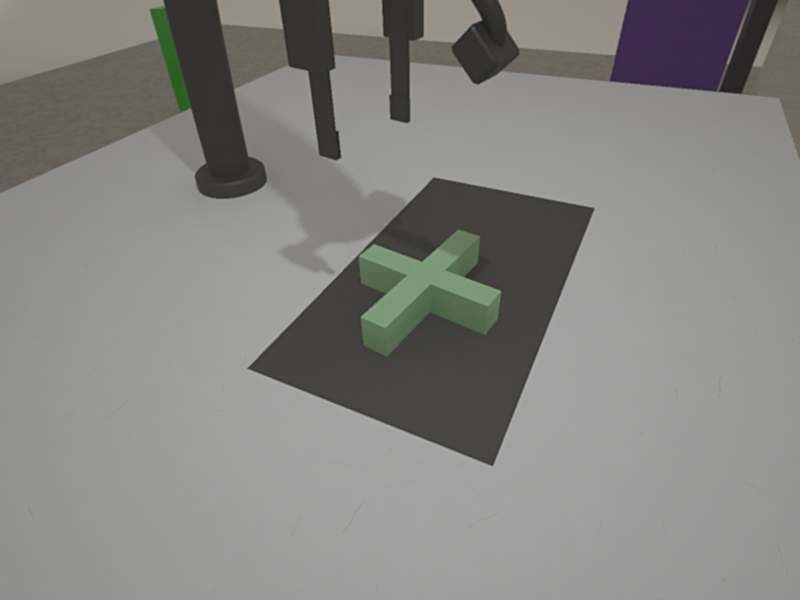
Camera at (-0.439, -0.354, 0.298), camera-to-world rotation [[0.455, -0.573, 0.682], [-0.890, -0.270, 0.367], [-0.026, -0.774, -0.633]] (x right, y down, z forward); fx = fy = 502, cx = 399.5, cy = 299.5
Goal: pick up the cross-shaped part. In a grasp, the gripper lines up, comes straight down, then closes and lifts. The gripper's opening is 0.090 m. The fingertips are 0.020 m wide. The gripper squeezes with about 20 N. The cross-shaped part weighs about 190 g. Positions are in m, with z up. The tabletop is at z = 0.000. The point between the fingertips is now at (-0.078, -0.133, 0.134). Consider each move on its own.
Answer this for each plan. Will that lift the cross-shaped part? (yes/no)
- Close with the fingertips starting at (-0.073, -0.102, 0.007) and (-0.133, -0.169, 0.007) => no
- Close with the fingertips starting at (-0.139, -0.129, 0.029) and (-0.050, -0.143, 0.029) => yes
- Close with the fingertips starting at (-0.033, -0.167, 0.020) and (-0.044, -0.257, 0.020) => yes
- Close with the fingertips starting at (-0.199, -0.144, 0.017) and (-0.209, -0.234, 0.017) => no
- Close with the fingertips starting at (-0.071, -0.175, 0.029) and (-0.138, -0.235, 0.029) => yes
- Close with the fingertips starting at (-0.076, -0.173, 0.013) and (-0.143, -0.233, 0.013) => yes
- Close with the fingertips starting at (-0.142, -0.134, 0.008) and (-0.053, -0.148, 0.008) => yes
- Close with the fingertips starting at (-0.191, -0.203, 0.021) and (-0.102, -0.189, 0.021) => no
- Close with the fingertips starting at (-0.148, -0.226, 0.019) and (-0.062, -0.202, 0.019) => no
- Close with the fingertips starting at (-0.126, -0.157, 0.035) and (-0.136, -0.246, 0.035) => no
